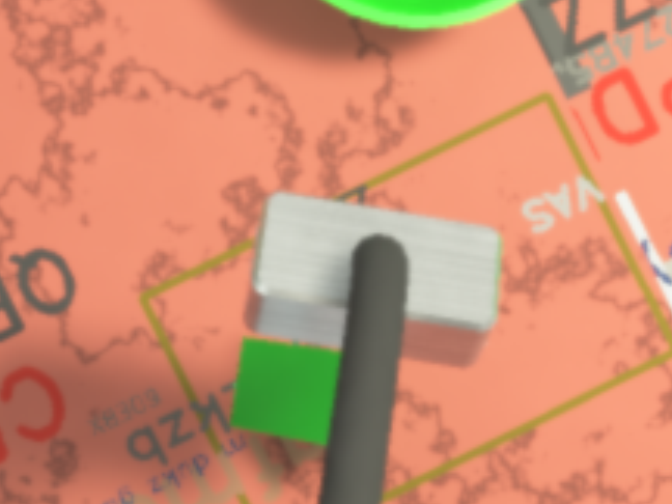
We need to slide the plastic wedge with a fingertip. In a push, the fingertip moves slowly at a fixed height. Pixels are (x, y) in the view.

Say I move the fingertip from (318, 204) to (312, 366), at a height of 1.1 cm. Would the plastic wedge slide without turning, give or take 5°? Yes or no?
Yes
